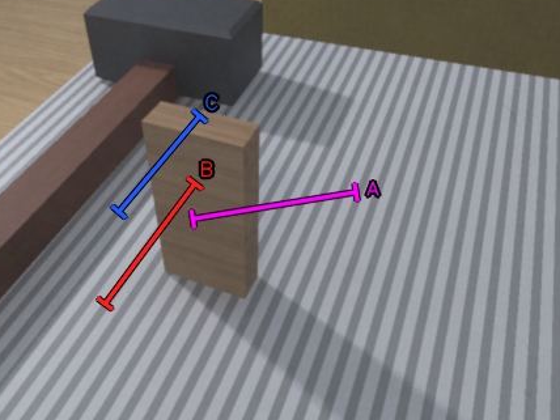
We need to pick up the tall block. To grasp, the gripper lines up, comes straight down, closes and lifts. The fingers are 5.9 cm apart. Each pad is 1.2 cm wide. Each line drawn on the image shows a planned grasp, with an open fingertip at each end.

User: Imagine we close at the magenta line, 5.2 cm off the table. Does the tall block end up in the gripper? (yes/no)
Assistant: no
